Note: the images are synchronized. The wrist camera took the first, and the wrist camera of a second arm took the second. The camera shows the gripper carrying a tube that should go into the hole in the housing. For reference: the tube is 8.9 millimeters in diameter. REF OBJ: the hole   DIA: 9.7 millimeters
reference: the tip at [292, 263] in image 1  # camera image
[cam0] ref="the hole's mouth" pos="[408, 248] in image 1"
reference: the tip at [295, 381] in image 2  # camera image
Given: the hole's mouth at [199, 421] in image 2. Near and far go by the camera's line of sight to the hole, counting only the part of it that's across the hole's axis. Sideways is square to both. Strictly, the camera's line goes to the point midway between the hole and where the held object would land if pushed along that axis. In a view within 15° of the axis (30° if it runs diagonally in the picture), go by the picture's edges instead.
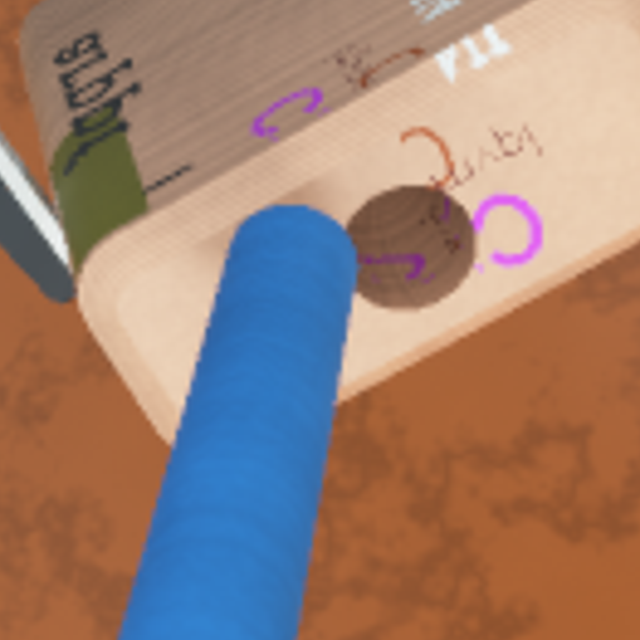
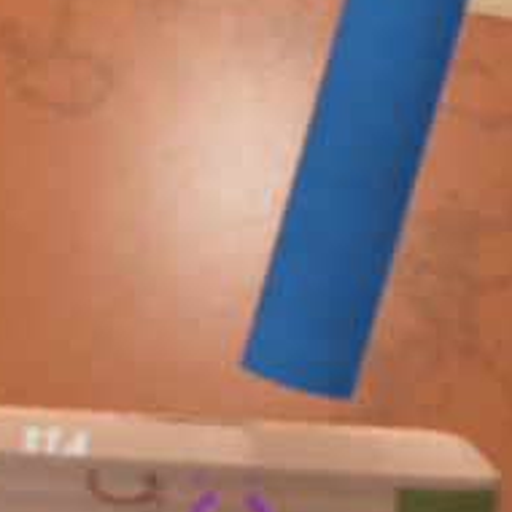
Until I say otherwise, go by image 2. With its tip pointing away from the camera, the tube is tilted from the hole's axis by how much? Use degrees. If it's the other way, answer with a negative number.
7.8
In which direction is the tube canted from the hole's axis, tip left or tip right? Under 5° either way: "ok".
Left
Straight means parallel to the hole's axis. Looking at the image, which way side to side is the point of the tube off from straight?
Left
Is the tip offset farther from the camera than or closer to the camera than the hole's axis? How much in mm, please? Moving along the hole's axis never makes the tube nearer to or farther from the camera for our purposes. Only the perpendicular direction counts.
Closer, 5.0 mm
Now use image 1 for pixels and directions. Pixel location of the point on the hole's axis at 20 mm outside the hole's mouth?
[479, 381]
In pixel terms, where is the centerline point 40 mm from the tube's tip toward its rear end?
[224, 563]
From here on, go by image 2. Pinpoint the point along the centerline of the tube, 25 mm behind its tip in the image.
[386, 65]
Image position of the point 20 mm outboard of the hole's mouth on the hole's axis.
[209, 175]
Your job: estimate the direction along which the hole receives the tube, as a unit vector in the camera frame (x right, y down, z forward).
[-0.05, 0.99, -0.09]
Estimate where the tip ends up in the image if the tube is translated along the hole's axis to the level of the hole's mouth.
[293, 429]
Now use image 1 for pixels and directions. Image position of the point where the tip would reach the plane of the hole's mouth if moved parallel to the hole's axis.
[282, 241]
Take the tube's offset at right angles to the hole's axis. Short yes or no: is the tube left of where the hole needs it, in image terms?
Yes
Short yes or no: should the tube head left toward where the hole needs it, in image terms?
No
